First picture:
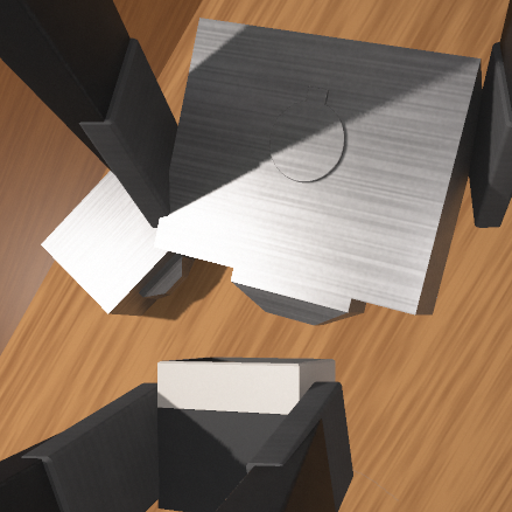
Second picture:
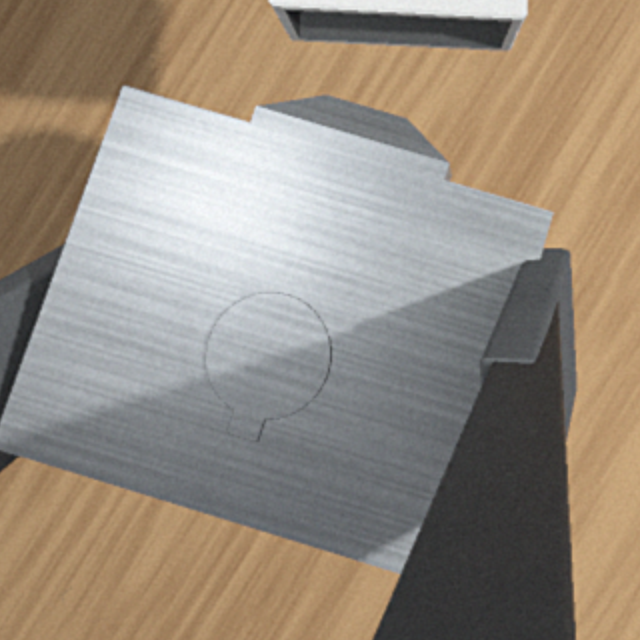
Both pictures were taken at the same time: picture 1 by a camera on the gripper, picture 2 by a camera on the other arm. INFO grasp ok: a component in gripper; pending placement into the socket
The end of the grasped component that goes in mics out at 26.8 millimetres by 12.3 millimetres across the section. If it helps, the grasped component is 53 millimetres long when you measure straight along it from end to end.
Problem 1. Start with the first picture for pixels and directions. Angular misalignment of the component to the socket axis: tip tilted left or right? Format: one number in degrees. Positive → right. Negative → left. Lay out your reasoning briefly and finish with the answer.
Tip at [294, 318]
50 mm back along its center line: [348, 88]
If it were straight, that would be at [293, 90]
The difference has a component of 51.2 px right
At about 4.71 px/mm, that's 51.2 / 4.71 = 10.9 mm
Its back end leans asin(10.9 / 50) = 13° that way, so its tip points left
Answer: -13
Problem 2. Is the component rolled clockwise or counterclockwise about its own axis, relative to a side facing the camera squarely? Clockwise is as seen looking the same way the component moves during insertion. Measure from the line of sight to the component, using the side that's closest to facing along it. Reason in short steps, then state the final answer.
Across its tip, its midline runs from [271, 312] to [318, 325]
Square to the camera, that would run from [268, 312] to [320, 324]
So it's rolled about 23° clockwise
Answer: clockwise
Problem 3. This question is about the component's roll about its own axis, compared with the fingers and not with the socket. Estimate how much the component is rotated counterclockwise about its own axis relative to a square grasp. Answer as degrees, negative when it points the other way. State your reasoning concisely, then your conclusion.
Across its tip, its midline runs from [271, 312] to [318, 325]
Square in the fingers, that would run from [268, 312] to [320, 324]
So it's rolled about 15° clockwise
Answer: -15
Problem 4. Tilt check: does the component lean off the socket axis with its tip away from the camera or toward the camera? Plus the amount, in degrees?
away, 8°
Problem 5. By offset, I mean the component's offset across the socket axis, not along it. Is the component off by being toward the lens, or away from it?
Away from the lens, 7.5 mm.
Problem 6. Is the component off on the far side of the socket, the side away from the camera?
Yes
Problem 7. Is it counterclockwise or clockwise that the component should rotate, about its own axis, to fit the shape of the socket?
clockwise
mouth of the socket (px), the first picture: [249, 359]
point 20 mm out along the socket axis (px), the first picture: [248, 259]
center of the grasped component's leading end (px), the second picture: [369, 110]
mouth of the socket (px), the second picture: [400, 30]
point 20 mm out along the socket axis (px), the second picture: [394, 185]
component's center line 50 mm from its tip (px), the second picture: [255, 464]
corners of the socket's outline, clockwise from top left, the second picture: [284, 9], [512, 21], [501, 48], [299, 39]
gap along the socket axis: 8.5 mm
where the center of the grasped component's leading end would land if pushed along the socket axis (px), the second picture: [371, 51]
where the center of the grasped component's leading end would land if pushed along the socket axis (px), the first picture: [294, 357]
